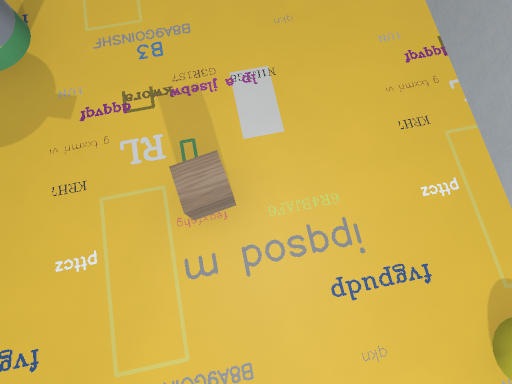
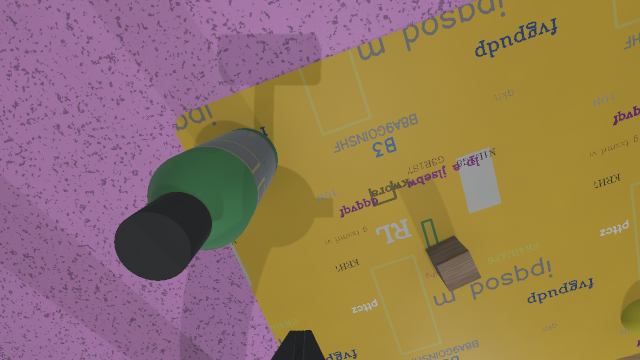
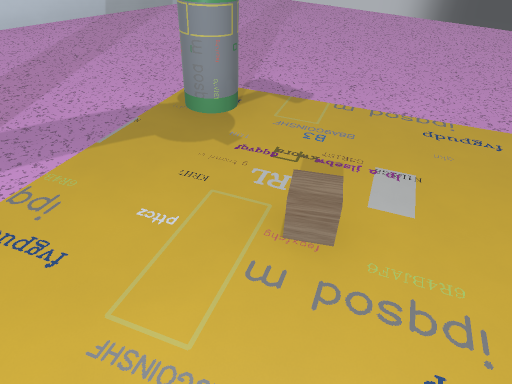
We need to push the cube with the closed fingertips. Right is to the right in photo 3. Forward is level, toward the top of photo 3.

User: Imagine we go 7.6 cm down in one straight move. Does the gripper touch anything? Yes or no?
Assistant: No
